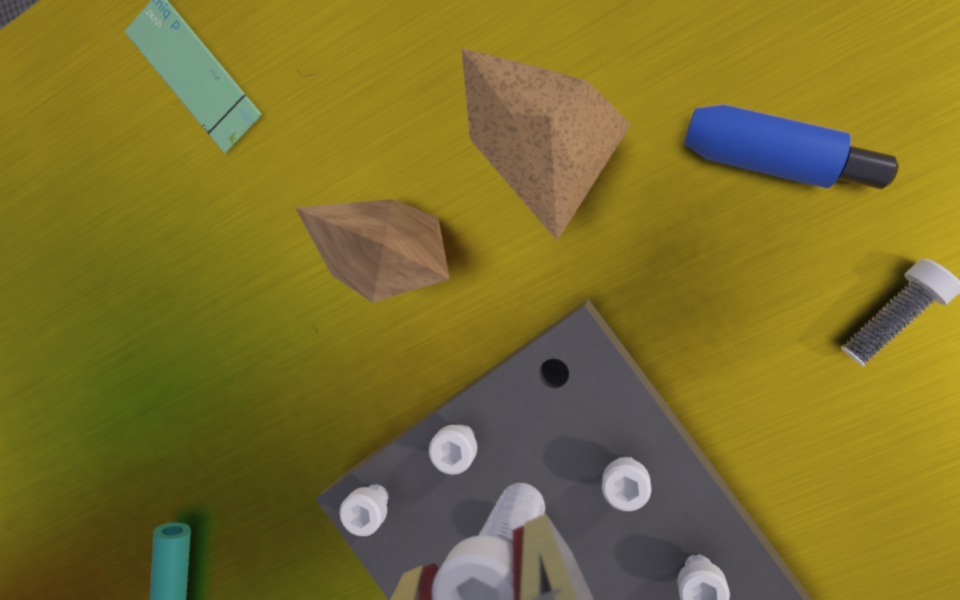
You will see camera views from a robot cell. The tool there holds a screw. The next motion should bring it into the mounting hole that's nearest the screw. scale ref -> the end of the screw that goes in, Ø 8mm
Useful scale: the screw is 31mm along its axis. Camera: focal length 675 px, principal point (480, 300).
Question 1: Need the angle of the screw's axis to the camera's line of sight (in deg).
26
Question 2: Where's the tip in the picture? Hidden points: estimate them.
(522, 504)
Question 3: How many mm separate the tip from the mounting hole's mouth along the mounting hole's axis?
Can't tell exactly when looking along the axis: probably 67 to 87 mm. A look from the side would help.
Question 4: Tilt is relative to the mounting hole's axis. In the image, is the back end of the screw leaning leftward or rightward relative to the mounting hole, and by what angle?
Leftward, 3°
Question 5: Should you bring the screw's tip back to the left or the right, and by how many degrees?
The left, 3°
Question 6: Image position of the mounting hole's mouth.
(553, 373)
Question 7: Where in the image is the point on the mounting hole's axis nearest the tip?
(512, 469)
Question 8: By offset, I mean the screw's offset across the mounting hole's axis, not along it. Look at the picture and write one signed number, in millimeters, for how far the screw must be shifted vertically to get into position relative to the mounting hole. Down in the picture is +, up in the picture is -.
-6 mm
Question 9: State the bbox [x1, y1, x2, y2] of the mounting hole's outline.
[538, 358, 569, 388]
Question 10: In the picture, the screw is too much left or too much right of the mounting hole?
Too much right
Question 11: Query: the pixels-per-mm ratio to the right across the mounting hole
3.6
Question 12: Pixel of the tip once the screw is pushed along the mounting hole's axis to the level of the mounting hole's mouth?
(559, 395)
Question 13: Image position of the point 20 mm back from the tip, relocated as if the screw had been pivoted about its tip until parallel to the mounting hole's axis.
(503, 561)
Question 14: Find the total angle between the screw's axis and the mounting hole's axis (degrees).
3
